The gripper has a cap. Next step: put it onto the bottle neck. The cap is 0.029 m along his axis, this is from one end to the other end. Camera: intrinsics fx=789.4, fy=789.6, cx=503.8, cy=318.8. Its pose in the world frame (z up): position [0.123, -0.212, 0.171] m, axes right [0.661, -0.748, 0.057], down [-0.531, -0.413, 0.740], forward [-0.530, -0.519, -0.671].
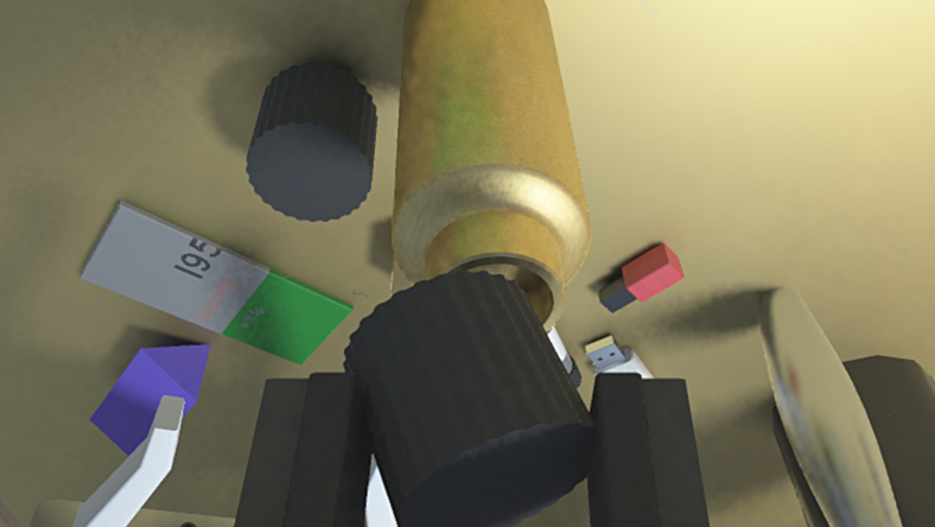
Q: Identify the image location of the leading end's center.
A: (439, 339)
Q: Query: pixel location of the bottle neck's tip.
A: (496, 305)
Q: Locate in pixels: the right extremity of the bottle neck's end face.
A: (563, 303)
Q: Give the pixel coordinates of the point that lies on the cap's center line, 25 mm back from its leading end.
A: (493, 463)
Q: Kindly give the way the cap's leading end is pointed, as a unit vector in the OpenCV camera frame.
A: [-0.37, -0.75, 0.55]
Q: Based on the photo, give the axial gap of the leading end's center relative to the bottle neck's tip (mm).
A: 12.6 mm
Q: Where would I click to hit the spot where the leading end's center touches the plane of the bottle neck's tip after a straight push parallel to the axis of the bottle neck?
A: (439, 286)
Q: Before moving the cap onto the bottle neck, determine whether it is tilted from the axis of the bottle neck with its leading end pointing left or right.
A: left
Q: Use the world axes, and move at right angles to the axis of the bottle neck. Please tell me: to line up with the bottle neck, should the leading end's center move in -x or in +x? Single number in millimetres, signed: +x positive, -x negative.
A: 2.5
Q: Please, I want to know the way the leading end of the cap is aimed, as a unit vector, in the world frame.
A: [-0.14, 0.30, -0.94]
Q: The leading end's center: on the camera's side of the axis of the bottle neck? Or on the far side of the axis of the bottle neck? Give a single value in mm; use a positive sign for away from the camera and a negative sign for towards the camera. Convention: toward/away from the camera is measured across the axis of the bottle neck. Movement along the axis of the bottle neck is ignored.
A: -5.7
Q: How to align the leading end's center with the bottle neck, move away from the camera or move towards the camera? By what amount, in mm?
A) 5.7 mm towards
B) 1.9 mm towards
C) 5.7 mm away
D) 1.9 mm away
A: C
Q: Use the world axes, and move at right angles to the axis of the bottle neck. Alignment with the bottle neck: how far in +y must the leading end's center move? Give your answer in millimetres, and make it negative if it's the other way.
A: -11.6
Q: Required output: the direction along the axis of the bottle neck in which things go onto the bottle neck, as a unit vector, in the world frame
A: [0.00, 0.00, -1.00]
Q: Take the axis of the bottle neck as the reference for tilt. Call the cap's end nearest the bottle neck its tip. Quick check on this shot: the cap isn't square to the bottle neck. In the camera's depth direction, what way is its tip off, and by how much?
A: Toward the camera, 5°
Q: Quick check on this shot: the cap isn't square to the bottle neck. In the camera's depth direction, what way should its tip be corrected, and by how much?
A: Away from the camera, 5°
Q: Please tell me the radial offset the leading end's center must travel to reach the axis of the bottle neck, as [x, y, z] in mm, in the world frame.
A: [2.5, -11.6, 0.0]
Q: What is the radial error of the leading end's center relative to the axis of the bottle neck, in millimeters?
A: 11.9 mm
